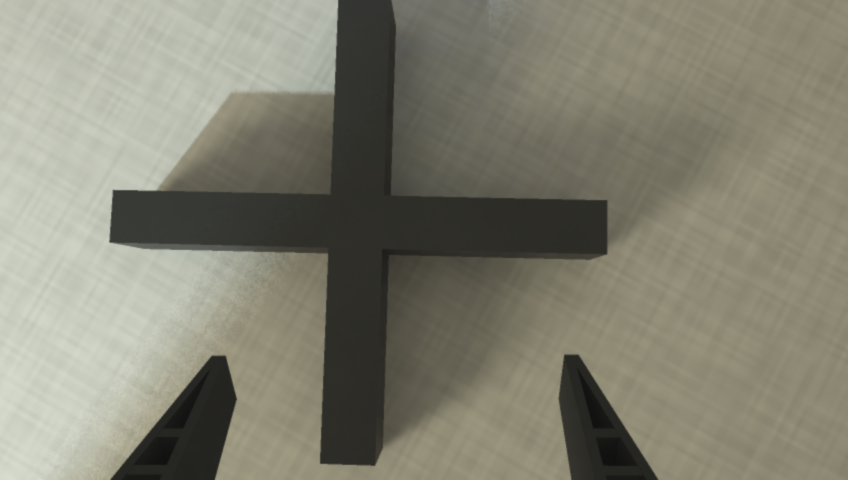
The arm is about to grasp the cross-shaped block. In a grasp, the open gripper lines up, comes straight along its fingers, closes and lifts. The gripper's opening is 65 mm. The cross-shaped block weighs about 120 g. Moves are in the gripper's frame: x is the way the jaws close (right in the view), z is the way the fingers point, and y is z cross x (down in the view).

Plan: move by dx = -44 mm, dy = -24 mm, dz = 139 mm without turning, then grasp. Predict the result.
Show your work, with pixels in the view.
Open fingertips: (193, 33) and (381, 30)
Their height above the table: 15 mm
Way in: a finger hits the cross-shaped block at (378, 67).
Answer: A finger hits the cross-shaped block on the way in.

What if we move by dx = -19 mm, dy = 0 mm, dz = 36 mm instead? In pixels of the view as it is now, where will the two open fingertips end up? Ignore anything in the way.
(189, 269) and (458, 267)

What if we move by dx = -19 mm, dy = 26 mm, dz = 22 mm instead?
(197, 385) and (461, 385)

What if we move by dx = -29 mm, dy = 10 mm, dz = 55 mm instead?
(181, 256) and (419, 254)

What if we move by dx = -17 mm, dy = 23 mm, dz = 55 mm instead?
(235, 292) and (464, 291)
